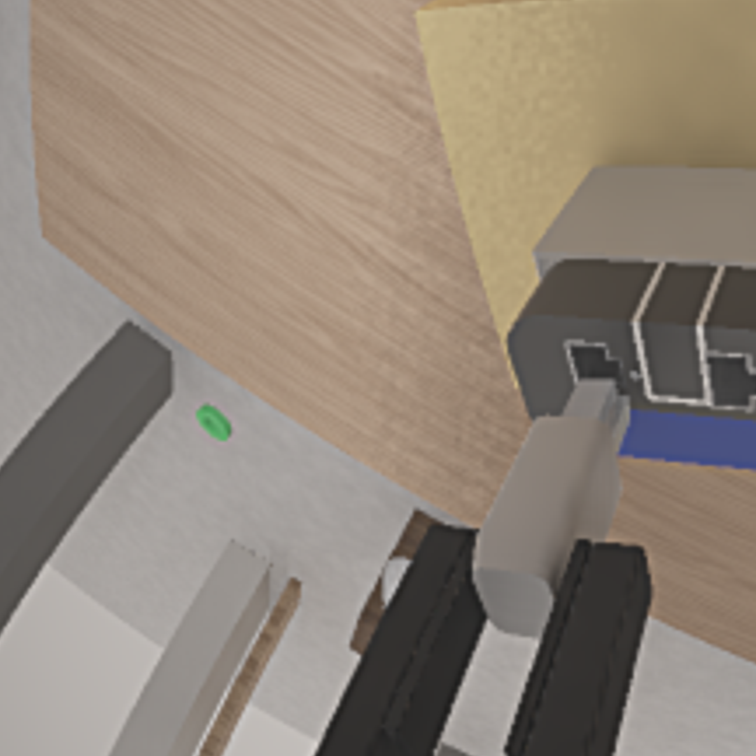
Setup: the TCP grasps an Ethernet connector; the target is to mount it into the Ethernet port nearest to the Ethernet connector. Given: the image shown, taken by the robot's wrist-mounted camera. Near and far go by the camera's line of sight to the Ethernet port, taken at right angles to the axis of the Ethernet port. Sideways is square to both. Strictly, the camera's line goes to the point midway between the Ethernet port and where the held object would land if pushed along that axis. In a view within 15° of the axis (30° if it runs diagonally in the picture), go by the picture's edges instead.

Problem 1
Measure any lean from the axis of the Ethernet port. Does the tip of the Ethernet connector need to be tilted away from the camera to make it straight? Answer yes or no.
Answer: no

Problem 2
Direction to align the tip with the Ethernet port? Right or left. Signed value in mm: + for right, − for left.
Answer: -4.2

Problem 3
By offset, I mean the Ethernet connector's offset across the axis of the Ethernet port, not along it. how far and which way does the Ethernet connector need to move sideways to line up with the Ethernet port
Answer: 4.2 mm left

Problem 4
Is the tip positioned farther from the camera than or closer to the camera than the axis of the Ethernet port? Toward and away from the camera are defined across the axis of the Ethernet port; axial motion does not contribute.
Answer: Farther

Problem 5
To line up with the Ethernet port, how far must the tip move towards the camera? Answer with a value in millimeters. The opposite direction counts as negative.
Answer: 5.0

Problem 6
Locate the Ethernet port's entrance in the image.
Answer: [592, 370]

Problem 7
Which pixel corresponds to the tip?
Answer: [601, 404]

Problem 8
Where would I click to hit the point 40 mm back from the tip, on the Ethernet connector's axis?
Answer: [535, 563]

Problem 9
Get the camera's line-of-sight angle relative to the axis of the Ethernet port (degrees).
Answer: 47°

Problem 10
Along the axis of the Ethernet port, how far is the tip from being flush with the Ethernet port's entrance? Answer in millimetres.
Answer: 2.3 mm

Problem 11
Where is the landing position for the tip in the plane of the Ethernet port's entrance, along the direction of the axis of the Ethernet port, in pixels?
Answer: [604, 396]

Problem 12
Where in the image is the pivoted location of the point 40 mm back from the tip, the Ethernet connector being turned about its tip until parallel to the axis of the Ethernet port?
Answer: [525, 582]

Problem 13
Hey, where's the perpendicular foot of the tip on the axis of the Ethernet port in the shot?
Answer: [588, 378]
